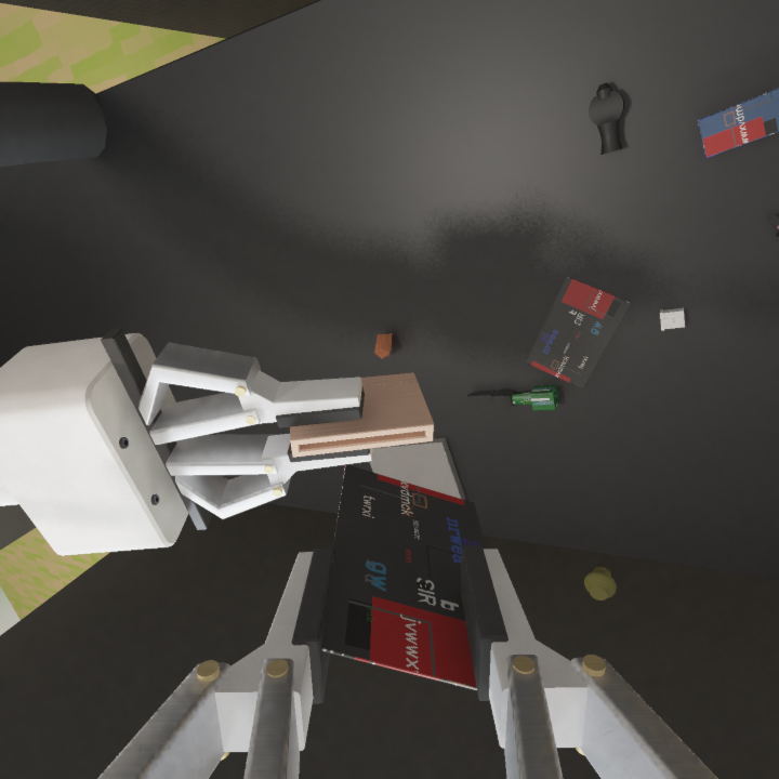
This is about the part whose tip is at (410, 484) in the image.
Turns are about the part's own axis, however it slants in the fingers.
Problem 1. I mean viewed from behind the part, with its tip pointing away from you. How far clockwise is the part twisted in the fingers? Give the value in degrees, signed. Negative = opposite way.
+20.5
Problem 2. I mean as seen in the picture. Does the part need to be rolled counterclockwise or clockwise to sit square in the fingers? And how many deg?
Counterclockwise, 20.5°
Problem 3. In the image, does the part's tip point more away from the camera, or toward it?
Away
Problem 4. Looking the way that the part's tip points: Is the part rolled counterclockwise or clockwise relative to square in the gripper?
Clockwise
